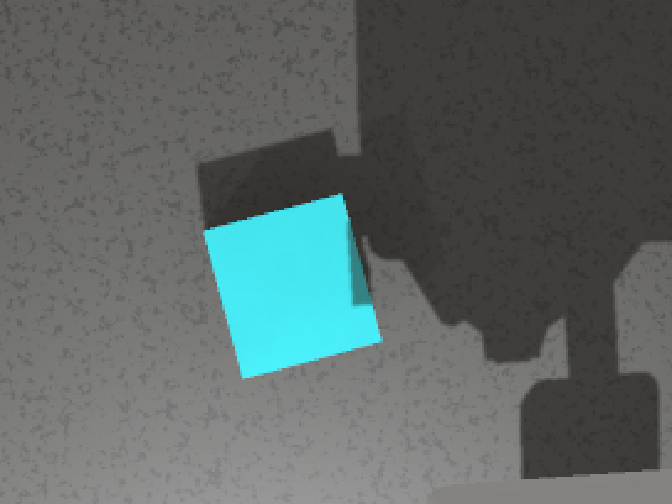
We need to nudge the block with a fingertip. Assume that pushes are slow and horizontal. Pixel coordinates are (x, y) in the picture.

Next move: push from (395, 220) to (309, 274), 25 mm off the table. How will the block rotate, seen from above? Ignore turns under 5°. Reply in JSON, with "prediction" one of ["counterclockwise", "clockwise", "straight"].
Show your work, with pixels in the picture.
In the picture, it goes mostly left.
The center of mass is at (290, 284).
The push's line passes through the center of mass.
Pushing left, through the center of mass, slides it with almost no turn.
Answer: {"prediction": "straight"}
